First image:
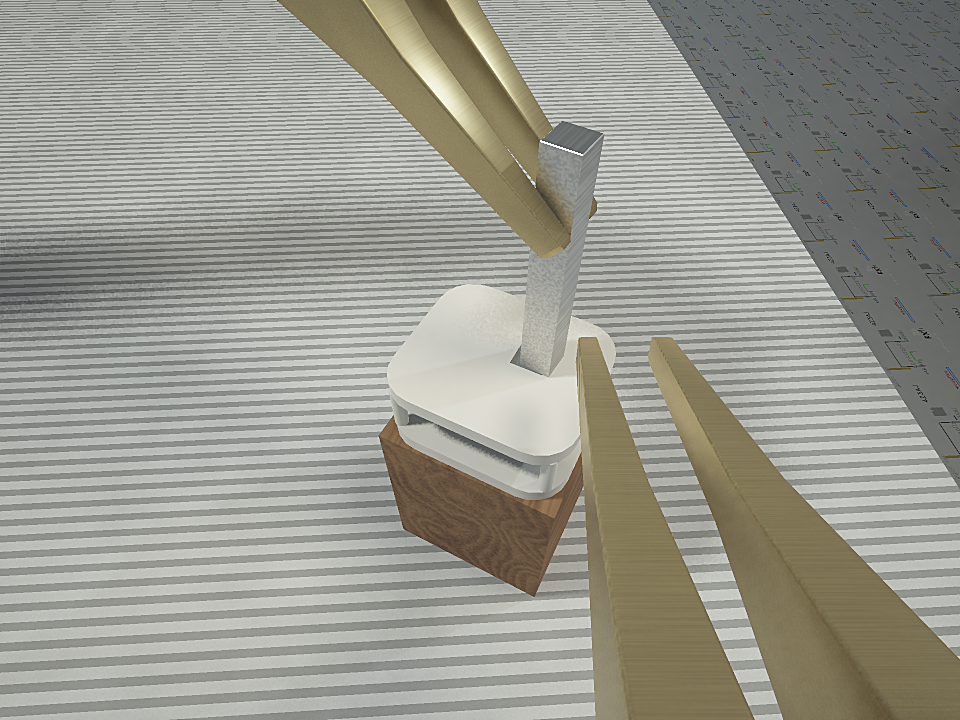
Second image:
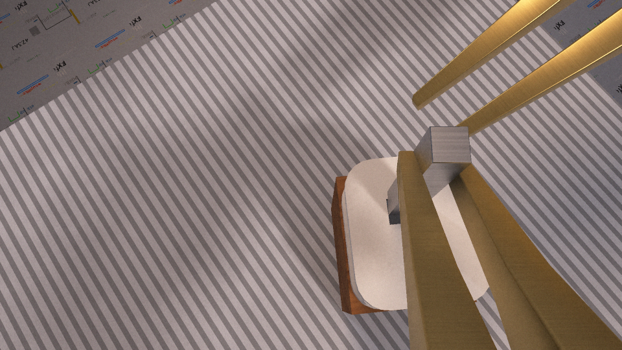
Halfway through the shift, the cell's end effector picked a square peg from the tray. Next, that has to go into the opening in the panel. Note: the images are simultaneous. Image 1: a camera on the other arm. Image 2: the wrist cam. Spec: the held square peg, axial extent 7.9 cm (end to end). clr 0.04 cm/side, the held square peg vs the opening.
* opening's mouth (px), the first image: (532, 356)
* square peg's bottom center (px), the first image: (541, 360)
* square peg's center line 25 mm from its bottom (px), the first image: (549, 307)
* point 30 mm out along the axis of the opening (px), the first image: (540, 291)
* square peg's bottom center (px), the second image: (400, 203)
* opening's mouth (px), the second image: (400, 210)
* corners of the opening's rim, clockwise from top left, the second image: (386, 198), (411, 196), (416, 222), (389, 224)
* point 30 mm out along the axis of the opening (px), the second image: (415, 195)
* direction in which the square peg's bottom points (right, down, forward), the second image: [0.00, 0.27, 0.96]
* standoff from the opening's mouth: 0.1 mm
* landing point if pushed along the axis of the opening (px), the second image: (399, 203)
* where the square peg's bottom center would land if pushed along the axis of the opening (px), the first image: (541, 360)

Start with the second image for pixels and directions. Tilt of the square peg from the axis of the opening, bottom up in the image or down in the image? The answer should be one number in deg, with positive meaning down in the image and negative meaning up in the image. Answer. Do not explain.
0.0

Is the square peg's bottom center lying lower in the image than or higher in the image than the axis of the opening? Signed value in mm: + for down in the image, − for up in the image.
-3.2

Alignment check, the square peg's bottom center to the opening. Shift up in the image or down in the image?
down

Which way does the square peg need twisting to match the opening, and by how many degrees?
Counterclockwise, 5.6°

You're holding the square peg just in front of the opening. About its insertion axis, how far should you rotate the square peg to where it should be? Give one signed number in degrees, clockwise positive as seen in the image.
-5.6°

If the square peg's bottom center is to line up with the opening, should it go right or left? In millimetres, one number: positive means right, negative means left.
0.3
